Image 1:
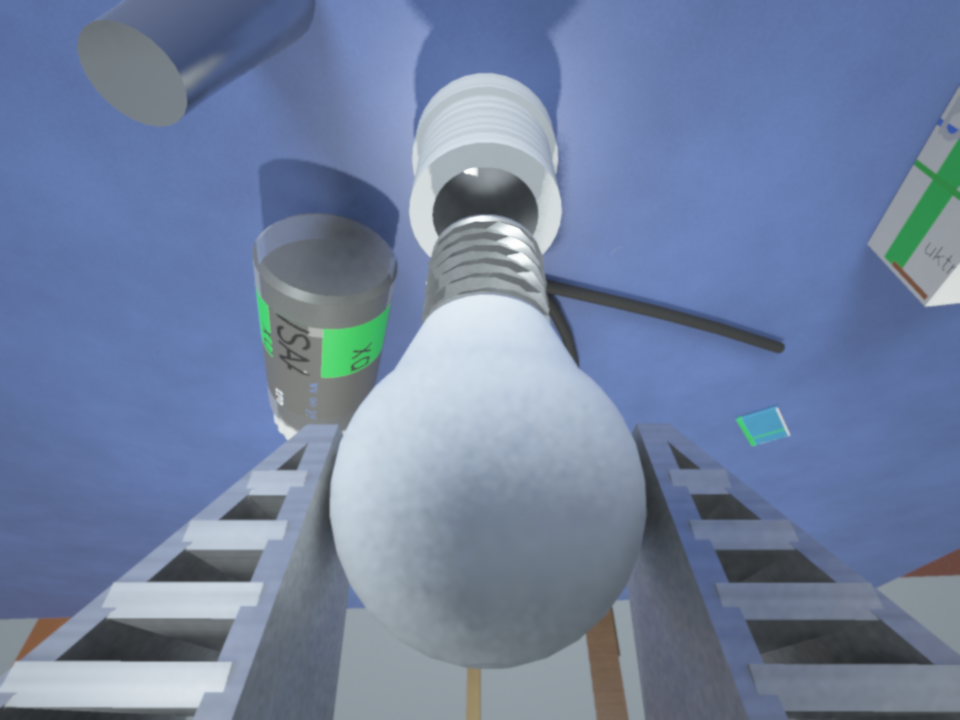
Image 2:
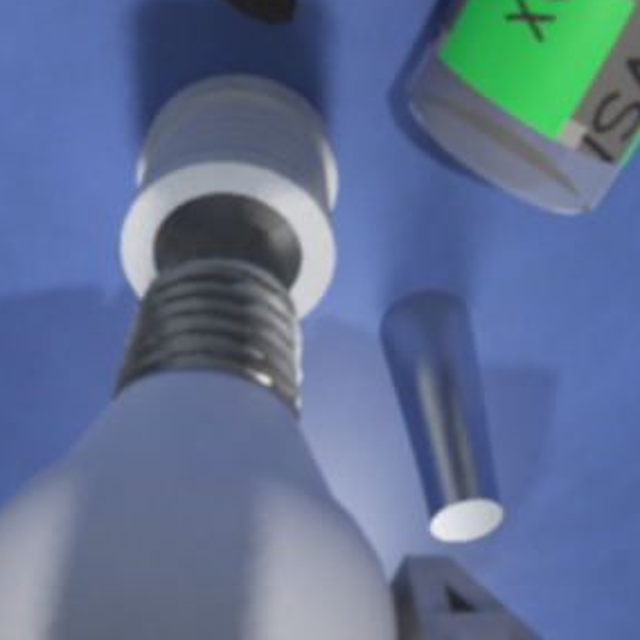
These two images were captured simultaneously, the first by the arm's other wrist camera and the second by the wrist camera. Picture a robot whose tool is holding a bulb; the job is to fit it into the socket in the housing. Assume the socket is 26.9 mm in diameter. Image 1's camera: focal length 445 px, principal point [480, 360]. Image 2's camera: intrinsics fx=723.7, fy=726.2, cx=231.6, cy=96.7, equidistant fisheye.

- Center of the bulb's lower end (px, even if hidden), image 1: [485, 261]
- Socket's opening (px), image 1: [485, 218]
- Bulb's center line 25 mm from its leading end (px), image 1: [486, 342]
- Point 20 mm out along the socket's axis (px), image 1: [485, 268]
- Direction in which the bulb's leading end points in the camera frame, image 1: [0.00, -0.77, 0.64]
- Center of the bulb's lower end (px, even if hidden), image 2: [218, 318]
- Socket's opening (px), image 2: [226, 258]
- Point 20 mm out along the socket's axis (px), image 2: [217, 330]
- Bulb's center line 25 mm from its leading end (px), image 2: [202, 436]
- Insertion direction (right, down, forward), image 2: [0.07, -0.37, 0.93]
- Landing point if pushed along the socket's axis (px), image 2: [226, 257]
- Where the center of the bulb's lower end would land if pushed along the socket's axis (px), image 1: [485, 219]

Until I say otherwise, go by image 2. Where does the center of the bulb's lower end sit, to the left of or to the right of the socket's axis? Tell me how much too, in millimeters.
Left, 0.1 mm
